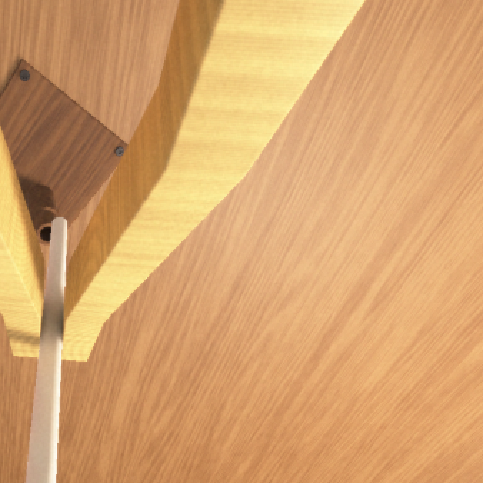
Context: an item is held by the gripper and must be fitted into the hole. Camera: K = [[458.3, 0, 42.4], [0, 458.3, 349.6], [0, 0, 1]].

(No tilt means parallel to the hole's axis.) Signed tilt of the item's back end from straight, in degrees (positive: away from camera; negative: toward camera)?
-2.4°
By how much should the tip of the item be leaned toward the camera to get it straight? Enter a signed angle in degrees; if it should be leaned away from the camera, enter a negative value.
2.4°
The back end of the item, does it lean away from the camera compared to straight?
No
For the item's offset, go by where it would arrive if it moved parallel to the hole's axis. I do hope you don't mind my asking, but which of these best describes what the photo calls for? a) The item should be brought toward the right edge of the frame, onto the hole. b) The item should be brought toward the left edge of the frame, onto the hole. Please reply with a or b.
b
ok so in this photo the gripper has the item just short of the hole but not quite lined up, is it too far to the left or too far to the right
too far to the right
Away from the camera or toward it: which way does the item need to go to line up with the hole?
away
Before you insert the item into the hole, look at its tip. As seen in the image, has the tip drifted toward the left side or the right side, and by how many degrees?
The right side, 8.5 degrees
